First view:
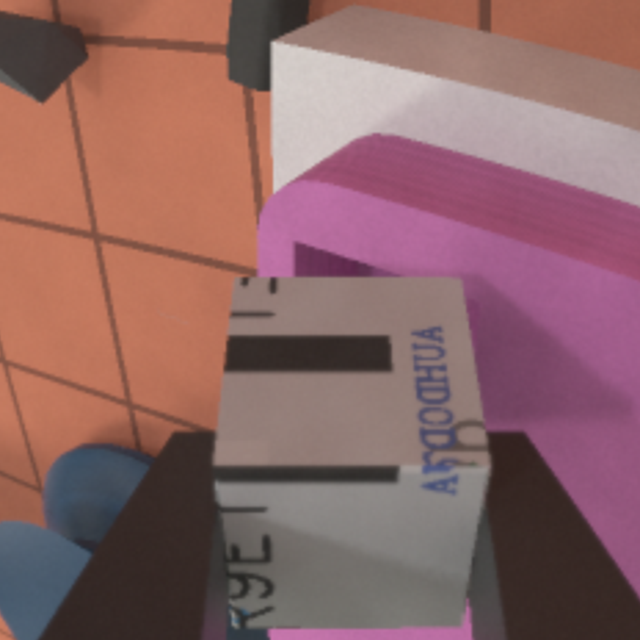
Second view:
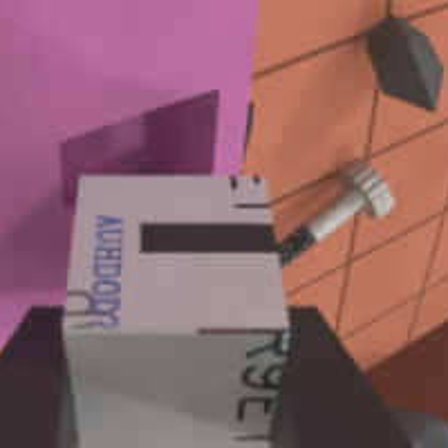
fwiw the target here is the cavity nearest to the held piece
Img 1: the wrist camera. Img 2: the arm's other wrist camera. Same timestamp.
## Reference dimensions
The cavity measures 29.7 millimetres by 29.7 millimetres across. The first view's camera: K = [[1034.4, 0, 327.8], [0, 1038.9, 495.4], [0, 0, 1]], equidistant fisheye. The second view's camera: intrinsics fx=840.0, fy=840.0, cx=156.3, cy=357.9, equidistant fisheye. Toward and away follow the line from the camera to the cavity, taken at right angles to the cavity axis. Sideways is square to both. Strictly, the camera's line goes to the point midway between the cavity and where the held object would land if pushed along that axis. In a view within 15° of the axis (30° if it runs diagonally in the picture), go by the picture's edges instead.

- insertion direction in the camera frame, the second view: [-0.52, -0.68, 0.52]
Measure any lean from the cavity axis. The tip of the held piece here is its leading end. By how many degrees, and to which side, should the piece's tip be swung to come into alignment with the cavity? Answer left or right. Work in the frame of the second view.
24 degrees, left
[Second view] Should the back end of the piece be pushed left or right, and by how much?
Right, 24°
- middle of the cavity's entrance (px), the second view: (142, 183)
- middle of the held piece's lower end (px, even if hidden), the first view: (346, 361)
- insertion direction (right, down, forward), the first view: [0.52, -0.58, 0.63]
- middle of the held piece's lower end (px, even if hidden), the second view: (171, 244)
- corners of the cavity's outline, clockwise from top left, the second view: (58, 142), (220, 88), (209, 218), (69, 276)
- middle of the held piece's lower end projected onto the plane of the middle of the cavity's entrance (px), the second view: (140, 208)
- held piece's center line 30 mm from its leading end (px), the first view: (349, 529)
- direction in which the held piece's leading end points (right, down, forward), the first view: [0.00, -0.74, 0.67]
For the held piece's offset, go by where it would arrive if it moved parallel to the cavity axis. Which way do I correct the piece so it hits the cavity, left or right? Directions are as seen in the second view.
right
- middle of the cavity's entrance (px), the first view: (379, 356)
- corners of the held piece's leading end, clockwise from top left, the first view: (238, 278), (456, 278), (440, 434), (249, 434)
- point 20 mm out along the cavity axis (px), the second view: (207, 255)
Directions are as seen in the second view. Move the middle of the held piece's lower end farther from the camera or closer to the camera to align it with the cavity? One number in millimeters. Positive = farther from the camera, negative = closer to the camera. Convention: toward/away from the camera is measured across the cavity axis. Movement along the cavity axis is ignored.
-5
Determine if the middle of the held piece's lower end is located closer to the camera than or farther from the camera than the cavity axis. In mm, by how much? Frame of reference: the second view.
farther, 5 mm
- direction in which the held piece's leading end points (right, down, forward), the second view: [0.00, -0.74, 0.67]
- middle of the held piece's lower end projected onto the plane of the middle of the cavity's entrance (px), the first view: (382, 325)
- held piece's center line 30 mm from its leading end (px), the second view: (174, 380)
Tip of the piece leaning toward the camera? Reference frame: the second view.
No
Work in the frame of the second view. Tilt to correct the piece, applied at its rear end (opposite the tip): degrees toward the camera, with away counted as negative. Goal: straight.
-21°
